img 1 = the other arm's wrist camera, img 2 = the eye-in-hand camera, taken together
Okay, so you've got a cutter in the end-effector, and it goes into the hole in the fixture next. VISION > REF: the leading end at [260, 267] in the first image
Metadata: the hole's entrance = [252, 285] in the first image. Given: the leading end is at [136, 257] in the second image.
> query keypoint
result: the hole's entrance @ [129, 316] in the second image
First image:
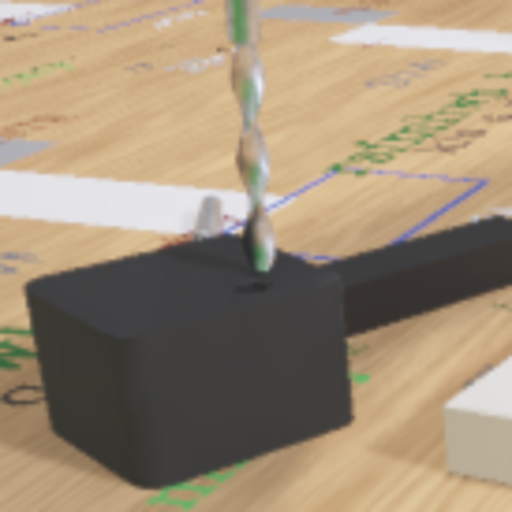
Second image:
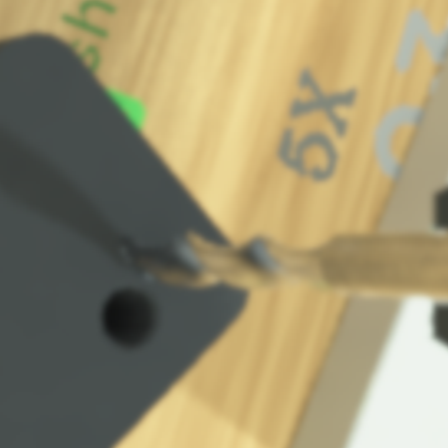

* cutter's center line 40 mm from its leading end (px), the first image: [245, 47]
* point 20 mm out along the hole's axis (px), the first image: [238, 177]
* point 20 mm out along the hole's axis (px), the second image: [212, 322]
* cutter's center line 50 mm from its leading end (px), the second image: [400, 264]
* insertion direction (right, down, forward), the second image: [-0.51, 0.01, 0.86]
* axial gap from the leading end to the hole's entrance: 1.3 mm
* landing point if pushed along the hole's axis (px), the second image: [131, 257]
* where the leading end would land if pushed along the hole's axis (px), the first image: [261, 273]

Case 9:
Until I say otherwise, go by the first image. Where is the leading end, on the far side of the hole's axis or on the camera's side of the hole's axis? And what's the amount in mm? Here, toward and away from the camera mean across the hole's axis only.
far side, 6.2 mm

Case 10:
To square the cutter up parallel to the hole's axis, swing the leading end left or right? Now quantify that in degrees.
right, 2.9°

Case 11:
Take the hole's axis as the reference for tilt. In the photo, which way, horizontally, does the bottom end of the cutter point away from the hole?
Left
